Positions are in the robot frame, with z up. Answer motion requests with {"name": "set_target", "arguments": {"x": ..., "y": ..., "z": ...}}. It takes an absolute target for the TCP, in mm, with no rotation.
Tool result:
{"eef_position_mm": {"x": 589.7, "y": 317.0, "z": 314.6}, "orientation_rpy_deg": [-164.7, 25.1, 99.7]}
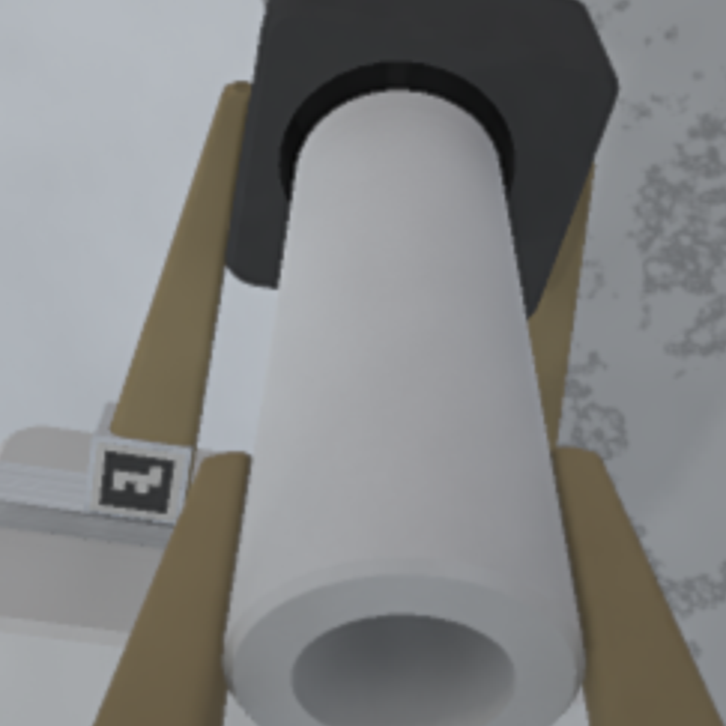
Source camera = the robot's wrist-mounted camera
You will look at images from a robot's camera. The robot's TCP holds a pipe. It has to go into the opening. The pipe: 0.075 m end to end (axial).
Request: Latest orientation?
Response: [-164.7, 25.1, 99.7]
